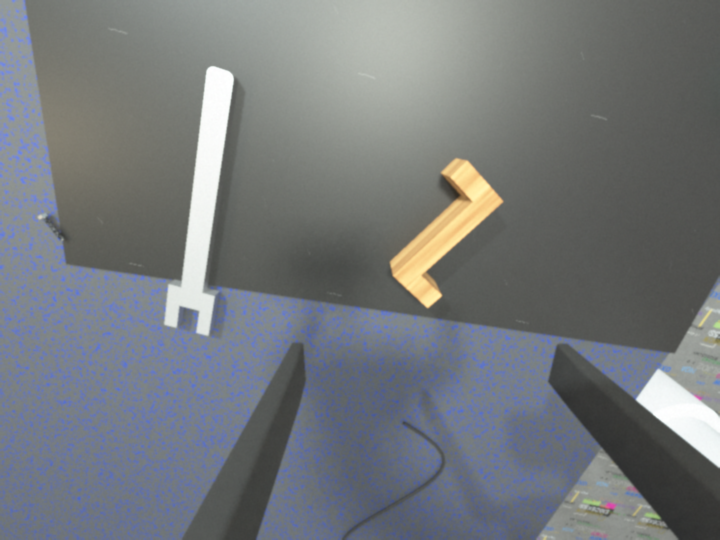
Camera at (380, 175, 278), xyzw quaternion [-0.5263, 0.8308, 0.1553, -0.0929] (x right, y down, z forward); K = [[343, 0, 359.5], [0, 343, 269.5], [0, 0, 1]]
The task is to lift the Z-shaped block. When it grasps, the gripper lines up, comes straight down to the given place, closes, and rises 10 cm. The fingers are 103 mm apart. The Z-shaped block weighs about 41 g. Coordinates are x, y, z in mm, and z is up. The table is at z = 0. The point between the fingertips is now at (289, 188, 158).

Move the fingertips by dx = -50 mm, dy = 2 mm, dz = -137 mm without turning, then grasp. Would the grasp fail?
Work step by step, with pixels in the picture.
Open fingertips: (357, 309) and (480, 310)
Their height above the table: 21 mm
Way in: clear.
The fingers overlap it by 11 mm from their tips.
They meet a corner or a slope.
That's too steep for friction to hold.
Answer: Yes

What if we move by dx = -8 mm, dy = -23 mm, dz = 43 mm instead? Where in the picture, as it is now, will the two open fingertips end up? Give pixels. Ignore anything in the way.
(363, 443) and (712, 446)

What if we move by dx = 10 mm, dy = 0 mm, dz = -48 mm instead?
(309, 294) and (501, 294)

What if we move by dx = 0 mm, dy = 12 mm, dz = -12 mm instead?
(285, 356) and (512, 357)

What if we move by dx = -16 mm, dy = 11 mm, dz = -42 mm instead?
(313, 345) and (500, 346)

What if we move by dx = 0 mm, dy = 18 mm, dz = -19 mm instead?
(278, 351) and (494, 352)

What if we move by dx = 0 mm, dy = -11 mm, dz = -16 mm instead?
(331, 332) and (557, 333)

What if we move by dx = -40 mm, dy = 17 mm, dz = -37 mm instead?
(323, 388) and (506, 389)
